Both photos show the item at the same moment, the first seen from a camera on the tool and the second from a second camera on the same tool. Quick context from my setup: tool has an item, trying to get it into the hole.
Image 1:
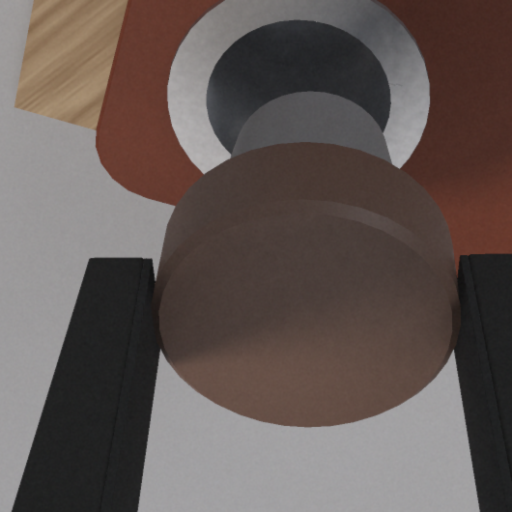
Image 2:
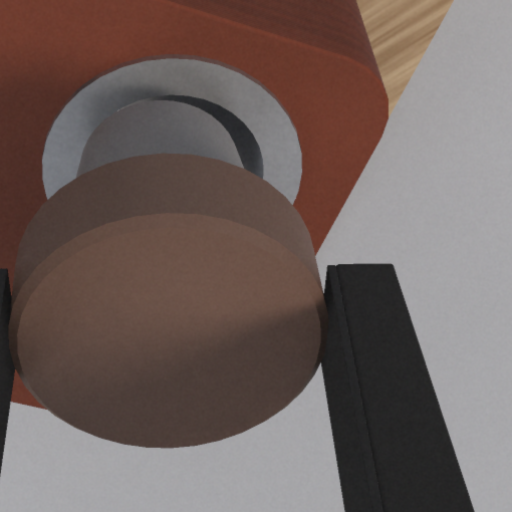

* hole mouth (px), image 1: [298, 104]
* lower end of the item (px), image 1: [311, 158]
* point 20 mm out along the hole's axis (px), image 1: [297, 191]
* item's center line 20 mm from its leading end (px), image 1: [308, 252]
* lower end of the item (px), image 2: [159, 169]
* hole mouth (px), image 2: [172, 175]
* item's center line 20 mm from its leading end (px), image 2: [164, 266]
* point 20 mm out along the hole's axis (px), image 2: [175, 267]
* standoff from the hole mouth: 6 mm
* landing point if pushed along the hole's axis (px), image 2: [159, 145]
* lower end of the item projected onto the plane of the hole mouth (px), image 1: [311, 135]
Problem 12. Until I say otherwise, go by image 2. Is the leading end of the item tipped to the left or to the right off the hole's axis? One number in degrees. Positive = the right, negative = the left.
-1.2
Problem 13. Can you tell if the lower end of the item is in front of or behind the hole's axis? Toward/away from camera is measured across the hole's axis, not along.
in front
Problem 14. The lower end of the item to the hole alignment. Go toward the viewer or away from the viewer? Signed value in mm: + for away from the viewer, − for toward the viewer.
5
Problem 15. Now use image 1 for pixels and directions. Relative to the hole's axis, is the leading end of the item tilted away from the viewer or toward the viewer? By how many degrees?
0.0 degrees
